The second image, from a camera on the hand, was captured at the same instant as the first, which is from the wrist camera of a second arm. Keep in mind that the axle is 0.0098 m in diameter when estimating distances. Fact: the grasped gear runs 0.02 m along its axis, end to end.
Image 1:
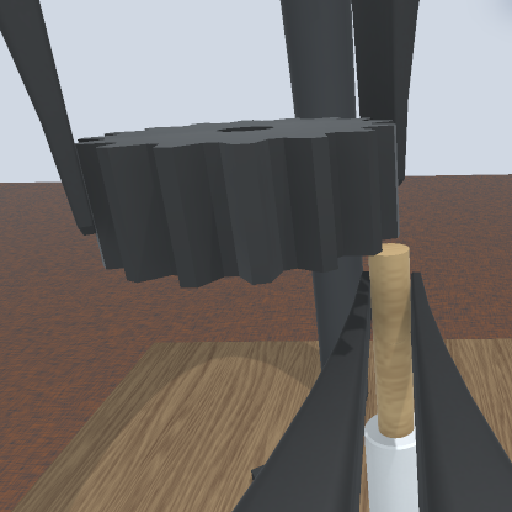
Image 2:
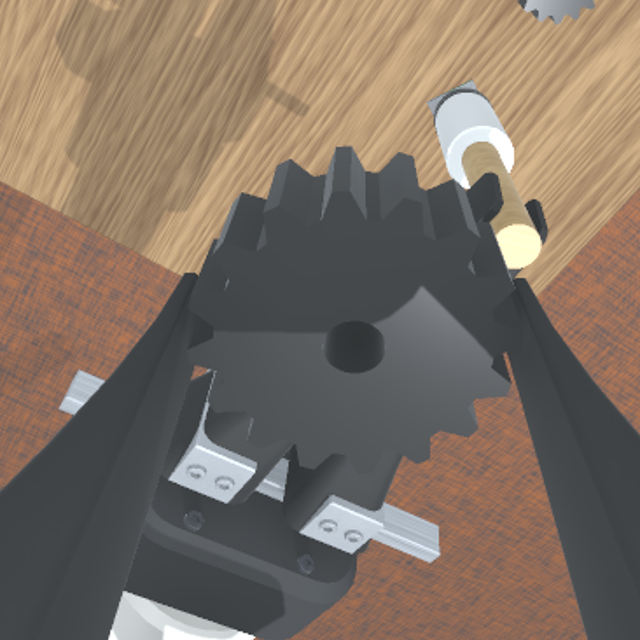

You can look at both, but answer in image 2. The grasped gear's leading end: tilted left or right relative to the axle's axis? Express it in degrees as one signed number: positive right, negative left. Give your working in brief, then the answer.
Leading end at [355, 286]
20 mm back along its center line: [354, 347]
If it were straight, that would be at [354, 347]
The difference has a component of 0.0 px left
At about 6.06 px/mm, that's 0.0 / 6.06 = 0.0 mm
Its tail end leans asin(0.0 / 20) = 0° that way
=> 0
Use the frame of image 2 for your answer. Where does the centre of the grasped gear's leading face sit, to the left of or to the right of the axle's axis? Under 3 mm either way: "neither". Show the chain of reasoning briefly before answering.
Leading end at [355, 286], axle at [516, 246]
Gap along the axis ≈ 10.0 mm
Pushed straight on, it lands at [355, 262]
Its miss has a component of 160.4 px left
Scale that way ≈ 5.07 px/mm
Offset = 160.4 / 5.07 = 31.6 mm
=> Left
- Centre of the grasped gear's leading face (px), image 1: [259, 235]
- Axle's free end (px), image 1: [388, 249]
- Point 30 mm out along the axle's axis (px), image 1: [382, 117]
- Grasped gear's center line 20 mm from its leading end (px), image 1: [245, 129]
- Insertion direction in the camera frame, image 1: [0.04, 0.94, 0.35]
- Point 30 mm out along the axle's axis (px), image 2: [550, 329]
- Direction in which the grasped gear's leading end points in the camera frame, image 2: [0.00, -0.48, 0.88]
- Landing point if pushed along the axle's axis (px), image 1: [265, 283]
